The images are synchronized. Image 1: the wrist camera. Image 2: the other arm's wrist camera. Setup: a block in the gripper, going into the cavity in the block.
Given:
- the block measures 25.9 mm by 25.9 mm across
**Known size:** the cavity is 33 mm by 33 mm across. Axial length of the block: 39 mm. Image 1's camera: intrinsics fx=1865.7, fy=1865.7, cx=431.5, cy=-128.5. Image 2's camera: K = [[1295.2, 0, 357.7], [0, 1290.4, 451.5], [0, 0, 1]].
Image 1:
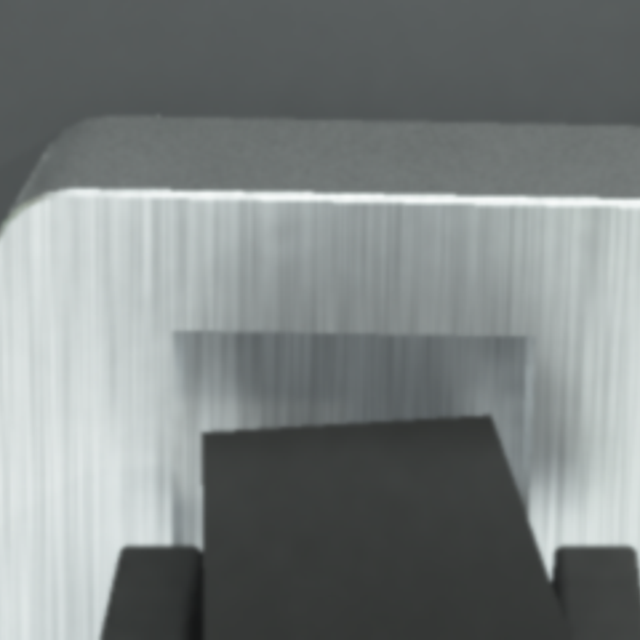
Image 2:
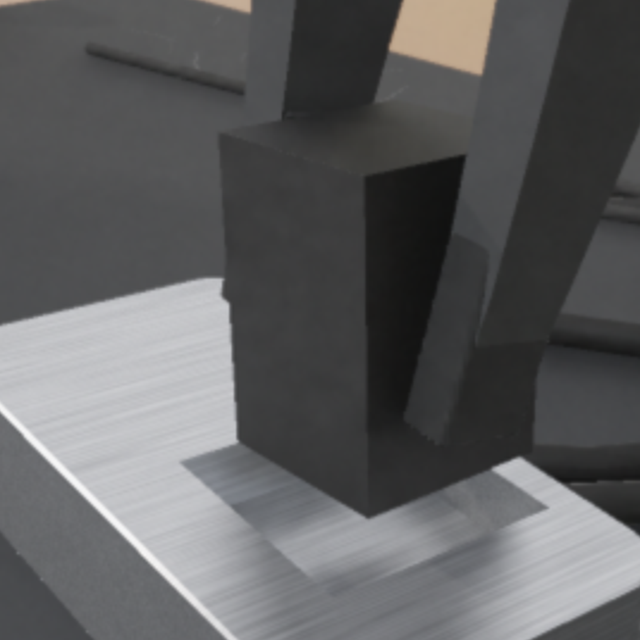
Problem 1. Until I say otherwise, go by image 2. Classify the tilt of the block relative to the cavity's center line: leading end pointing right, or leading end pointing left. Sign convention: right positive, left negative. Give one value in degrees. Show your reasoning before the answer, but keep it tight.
Leading end at x=383, y=446
30 mm back along its center line: x=381, y=209
If it were straight, that would be at x=402, y=217
The difference has a component of 20.7 px left
At about 8.92 px/mm, that's 20.7 / 8.92 = 2.3 mm
Its back end leans asin(2.3 / 30) = 4° that way, so its leading end points right
Answer: 4
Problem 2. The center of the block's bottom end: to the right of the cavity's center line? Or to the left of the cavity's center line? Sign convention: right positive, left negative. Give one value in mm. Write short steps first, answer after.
Leading end at x=383, y=446, cavity at x=361, y=484
Gap along the axis ≈ 4.6 mm
Pushed straight in, it lands at x=380, y=478
Its miss has a component of 18.1 px right
Scale that way ≈ 8.03 px/mm
Offset = 18.1 / 8.03 = 2.3 mm
Answer: 2.3
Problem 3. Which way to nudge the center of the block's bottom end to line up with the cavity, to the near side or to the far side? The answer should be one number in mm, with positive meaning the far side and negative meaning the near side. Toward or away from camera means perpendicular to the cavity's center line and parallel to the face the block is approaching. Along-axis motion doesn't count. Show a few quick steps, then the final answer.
Image 2: leading end at x=383, y=446, cavity at x=361, y=484
Image 1: leading end at x=348, y=558, cavity at x=351, y=502
Let g be the gap along the axis, d the offset away from image 2's camera, and s the offset to the right in image 2
s ≈ 2.3 mm
In image 2 it looks 4.9 mm out along the axis: 0.84 g + 0.54 d = 4.9
In image 1 it looks 0.0 mm across the axis (right is positive): 0.78 d - 0.62 s = 0.0
Solving: g = 4.7 mm, d = 1.8 mm
Answer: -1.8
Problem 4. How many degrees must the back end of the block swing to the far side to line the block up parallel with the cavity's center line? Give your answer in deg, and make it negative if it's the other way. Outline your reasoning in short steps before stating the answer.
Leading end at x=383, y=446
30 mm back along its center line: x=381, y=209
If it were straight, that would be at x=402, y=217
The difference has a component of 7.6 px to the far side
At about 3.21 px/mm, that's 7.6 / 3.21 = 2.4 mm
Its back end leans asin(2.4 / 30) = 5° that way, so its leading end points to the near side
Answer: -5
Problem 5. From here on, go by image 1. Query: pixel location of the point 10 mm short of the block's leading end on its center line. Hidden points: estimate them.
x=358, y=619
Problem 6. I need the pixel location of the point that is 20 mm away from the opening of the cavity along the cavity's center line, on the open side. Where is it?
x=345, y=624
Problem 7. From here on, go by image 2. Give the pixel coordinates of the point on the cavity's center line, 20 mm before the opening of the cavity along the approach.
x=372, y=340
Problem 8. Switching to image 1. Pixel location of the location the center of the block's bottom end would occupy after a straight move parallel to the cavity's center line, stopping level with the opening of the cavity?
x=350, y=531
